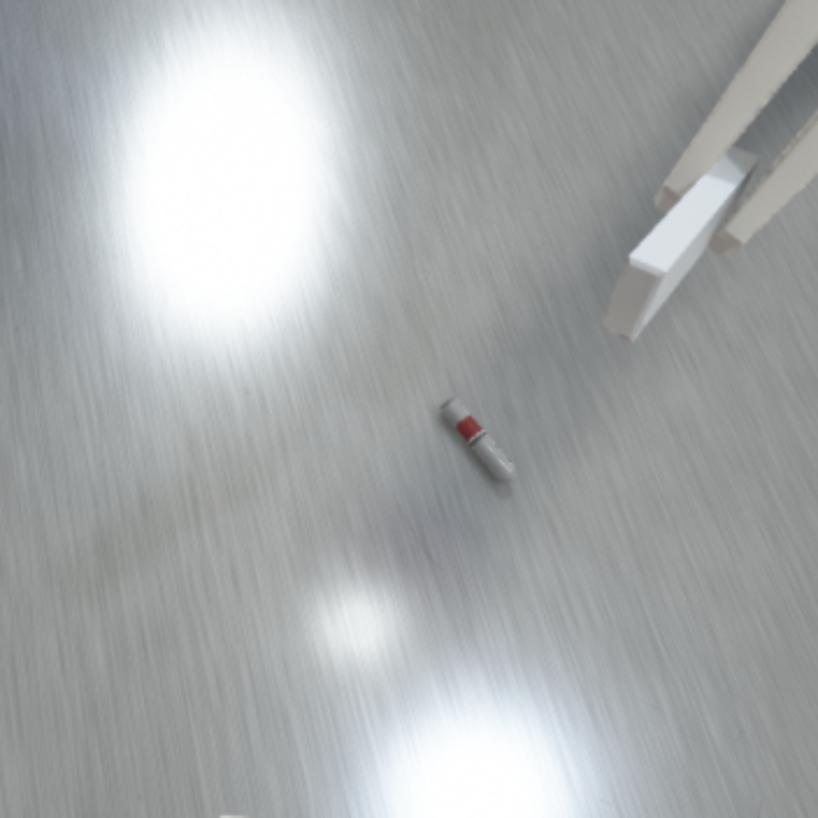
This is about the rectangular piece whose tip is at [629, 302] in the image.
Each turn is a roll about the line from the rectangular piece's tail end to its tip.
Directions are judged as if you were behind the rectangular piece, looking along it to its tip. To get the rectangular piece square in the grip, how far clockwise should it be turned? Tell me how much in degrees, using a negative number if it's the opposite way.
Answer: -15

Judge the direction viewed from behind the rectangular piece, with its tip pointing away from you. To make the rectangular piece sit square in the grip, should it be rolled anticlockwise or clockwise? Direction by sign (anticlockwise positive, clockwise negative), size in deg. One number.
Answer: 15

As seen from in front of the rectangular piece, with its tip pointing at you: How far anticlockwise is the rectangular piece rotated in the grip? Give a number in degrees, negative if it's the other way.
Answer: 15
